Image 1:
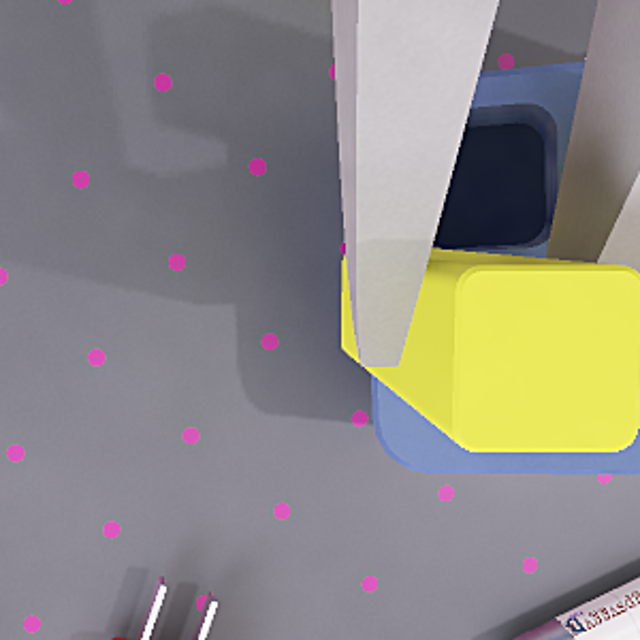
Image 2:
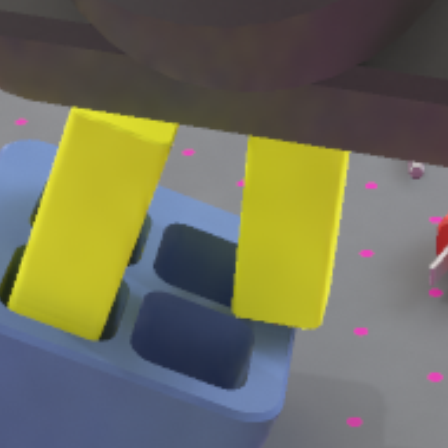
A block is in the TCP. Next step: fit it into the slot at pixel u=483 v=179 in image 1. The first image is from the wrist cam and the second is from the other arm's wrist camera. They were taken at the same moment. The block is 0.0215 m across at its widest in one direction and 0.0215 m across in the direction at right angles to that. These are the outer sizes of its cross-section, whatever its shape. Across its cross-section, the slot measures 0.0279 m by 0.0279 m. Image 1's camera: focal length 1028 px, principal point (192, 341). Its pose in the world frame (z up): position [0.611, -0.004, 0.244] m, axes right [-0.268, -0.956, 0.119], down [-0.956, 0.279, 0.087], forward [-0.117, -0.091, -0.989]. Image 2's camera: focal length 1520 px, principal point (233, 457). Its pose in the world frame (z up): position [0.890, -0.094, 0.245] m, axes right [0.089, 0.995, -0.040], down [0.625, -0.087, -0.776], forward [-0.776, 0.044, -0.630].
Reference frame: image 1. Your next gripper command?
Tilt the block's rear end 15° left, pivoting on its leading end. Roll it 3° counterclockwise, as seen from its rear end. Shift the block 16 mm right and 24 mm up in the image. Then guide it straight in.
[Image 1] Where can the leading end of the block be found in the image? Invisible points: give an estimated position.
(394, 302)
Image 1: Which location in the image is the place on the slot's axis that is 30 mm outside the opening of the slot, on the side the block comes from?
(484, 171)
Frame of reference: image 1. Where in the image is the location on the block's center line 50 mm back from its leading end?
(459, 326)
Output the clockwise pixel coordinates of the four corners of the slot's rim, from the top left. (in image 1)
(408, 113), (556, 100), (560, 246), (413, 253)
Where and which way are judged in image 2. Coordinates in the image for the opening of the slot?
(194, 339)
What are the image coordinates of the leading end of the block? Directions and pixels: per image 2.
(281, 300)
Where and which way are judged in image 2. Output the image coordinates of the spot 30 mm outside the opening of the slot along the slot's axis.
(238, 235)
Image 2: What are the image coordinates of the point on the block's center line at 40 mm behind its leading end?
(299, 150)
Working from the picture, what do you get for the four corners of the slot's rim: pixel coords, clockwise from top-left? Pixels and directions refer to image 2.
(147, 284), (257, 326), (243, 396), (125, 353)
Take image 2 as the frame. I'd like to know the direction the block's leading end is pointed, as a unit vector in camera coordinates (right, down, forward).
[-0.08, 0.77, 0.63]
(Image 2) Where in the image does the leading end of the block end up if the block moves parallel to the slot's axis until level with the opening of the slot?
(277, 309)
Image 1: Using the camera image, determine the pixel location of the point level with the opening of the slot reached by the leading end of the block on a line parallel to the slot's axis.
(395, 301)
